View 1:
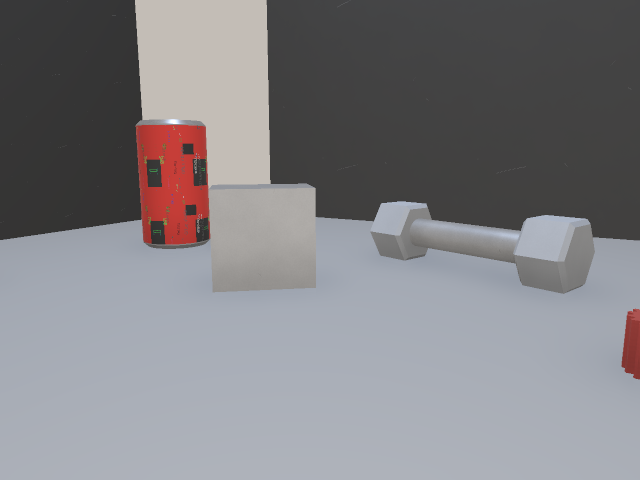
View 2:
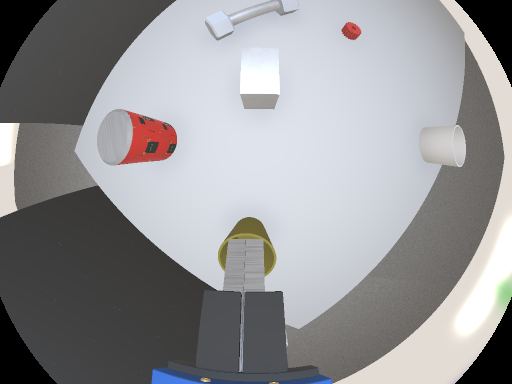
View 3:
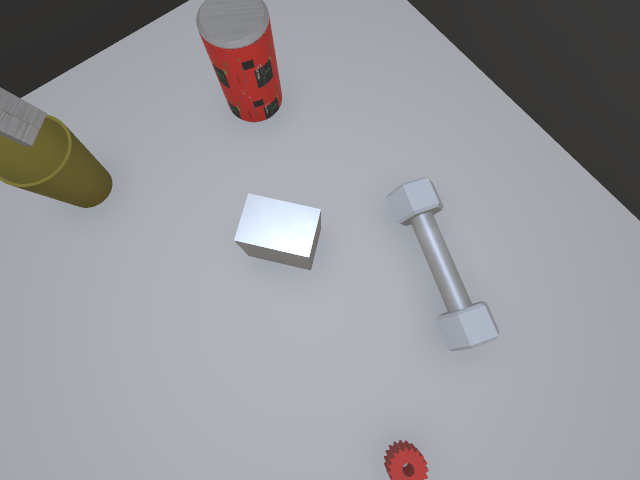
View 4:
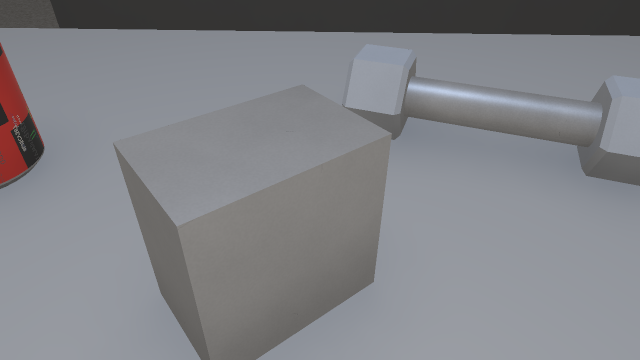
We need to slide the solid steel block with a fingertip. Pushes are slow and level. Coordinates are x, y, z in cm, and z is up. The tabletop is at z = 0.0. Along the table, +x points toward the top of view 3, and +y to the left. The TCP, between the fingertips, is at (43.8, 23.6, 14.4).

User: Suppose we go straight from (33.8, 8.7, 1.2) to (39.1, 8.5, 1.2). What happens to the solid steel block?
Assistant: It slides, and turns clockwise by about 50° (seen from above).
